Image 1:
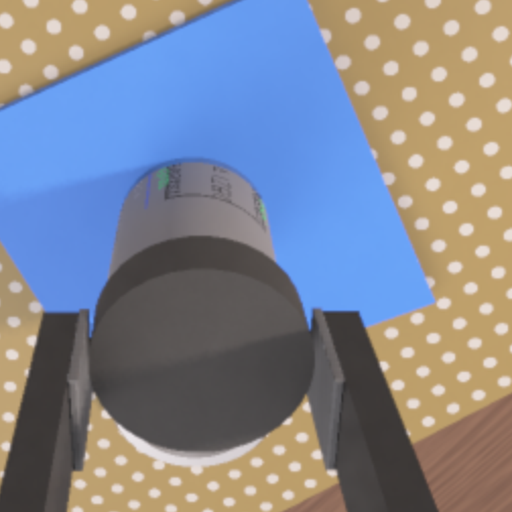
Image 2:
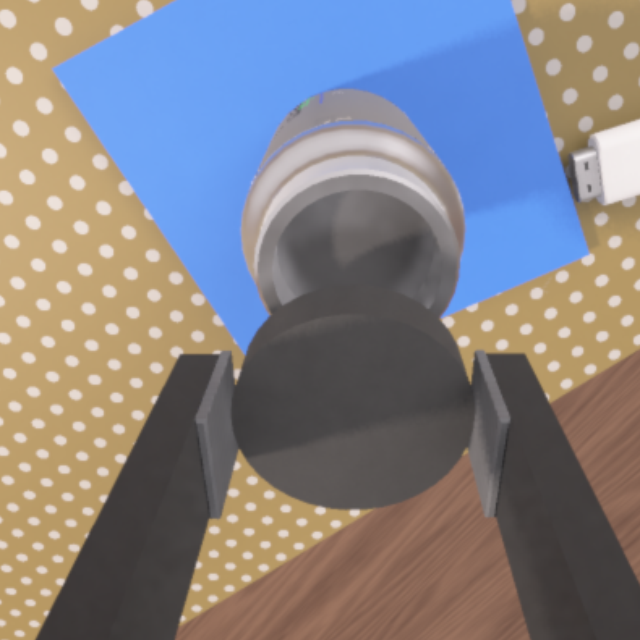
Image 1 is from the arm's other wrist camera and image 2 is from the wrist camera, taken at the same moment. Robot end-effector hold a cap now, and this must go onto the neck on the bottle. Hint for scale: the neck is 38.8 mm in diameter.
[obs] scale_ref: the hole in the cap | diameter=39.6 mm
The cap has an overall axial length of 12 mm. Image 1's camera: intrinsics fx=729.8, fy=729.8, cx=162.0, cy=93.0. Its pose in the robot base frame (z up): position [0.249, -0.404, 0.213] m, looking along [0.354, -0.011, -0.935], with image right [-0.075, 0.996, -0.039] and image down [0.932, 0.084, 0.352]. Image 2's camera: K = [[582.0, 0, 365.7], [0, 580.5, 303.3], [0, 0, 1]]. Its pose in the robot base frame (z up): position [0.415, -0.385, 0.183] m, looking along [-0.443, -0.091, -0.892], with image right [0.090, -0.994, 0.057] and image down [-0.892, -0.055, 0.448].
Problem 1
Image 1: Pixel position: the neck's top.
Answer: (193, 404)
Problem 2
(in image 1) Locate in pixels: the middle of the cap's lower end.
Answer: (198, 326)
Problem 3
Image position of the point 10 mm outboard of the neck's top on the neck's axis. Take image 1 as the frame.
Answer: (193, 439)
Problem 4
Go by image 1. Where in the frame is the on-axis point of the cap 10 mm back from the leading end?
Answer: (200, 358)
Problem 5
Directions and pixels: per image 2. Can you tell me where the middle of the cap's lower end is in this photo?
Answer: (353, 383)
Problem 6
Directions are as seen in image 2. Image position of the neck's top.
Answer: (358, 273)
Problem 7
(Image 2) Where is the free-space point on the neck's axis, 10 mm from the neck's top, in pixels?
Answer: (360, 296)
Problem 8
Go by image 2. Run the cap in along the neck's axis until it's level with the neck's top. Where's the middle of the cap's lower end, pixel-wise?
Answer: (353, 377)
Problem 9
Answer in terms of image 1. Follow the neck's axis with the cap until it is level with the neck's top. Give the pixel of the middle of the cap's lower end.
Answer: (198, 319)
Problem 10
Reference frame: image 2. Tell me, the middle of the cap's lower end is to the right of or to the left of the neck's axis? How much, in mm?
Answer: 3 mm left
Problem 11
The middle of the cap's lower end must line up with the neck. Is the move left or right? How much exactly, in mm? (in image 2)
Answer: 3 mm right
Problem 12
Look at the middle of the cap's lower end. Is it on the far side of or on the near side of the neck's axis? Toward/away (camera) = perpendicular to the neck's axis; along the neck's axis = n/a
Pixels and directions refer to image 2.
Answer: far side
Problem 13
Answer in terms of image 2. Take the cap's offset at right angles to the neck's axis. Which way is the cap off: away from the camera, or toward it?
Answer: away
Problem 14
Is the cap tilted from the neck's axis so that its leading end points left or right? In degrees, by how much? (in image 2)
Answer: 2° right
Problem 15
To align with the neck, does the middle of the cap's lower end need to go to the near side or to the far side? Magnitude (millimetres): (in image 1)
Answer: 23 mm to the far side
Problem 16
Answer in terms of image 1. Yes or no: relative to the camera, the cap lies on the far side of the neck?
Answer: No
